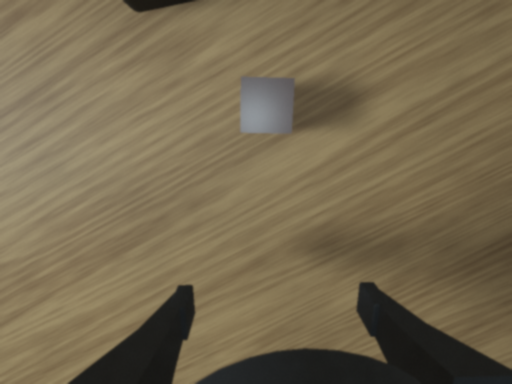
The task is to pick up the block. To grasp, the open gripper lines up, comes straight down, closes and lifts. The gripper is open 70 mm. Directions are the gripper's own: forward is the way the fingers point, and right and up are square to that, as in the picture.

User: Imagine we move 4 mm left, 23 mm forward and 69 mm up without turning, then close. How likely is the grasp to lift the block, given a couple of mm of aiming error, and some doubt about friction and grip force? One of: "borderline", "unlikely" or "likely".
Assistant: likely

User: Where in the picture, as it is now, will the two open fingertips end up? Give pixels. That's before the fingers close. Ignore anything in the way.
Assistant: (186, 130) and (344, 129)

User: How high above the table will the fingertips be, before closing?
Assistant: 28 mm
